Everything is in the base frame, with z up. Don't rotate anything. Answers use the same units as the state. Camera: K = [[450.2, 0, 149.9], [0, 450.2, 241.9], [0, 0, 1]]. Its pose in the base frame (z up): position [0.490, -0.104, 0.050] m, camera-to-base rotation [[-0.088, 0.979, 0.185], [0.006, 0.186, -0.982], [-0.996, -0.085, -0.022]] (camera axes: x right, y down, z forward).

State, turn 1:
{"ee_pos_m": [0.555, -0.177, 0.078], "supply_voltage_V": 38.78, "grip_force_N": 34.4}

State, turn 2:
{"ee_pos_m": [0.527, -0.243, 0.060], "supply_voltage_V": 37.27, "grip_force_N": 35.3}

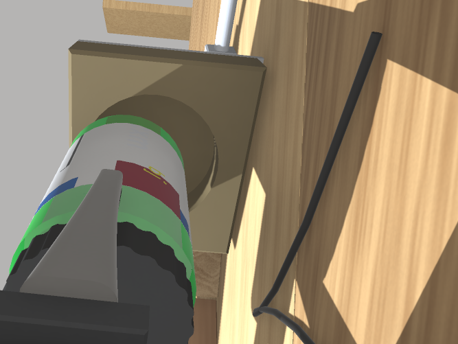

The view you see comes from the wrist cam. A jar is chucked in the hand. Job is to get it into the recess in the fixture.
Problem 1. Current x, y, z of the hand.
[0.527, -0.243, 0.060]

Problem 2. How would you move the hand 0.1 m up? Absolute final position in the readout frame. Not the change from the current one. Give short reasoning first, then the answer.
Now at [0.527, -0.243, 0.060]
Move by [0.000, 0.000, 0.100]
x: 0.527 + 0.000 = 0.527
y: -0.243 + 0.000 = -0.243
z: 0.060 + 0.100 = 0.160
=> [0.527, -0.243, 0.160]

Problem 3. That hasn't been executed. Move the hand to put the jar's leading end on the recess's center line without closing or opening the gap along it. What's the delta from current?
[-0.004, 0.002, -0.011]
